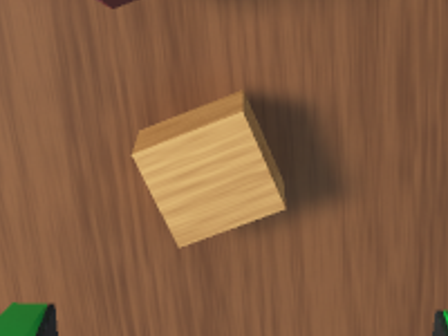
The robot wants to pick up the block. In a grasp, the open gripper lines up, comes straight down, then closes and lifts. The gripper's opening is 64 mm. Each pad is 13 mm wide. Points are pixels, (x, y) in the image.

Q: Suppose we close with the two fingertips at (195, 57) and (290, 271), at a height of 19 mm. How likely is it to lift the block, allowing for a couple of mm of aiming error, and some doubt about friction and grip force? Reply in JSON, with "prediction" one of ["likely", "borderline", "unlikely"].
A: {"prediction": "unlikely"}
